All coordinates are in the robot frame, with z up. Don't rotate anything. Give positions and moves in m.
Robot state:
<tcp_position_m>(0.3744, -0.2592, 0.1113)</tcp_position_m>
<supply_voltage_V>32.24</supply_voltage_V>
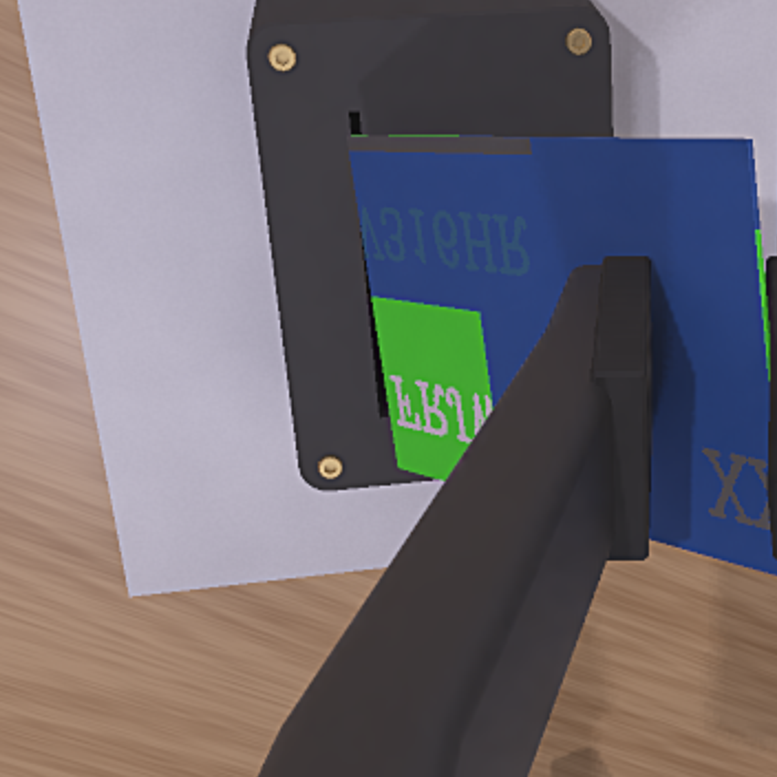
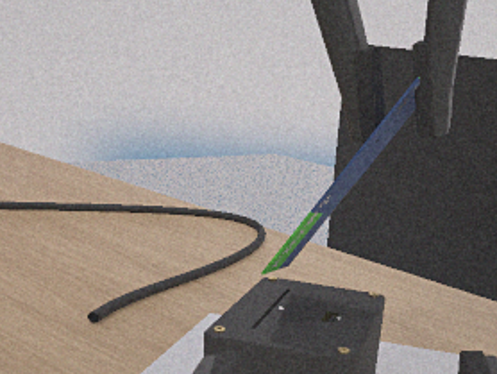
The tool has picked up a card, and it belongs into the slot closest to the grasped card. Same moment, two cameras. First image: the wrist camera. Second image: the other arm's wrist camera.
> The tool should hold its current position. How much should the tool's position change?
(0.0000, 0.0000, 0.0000)
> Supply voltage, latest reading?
32.24 V
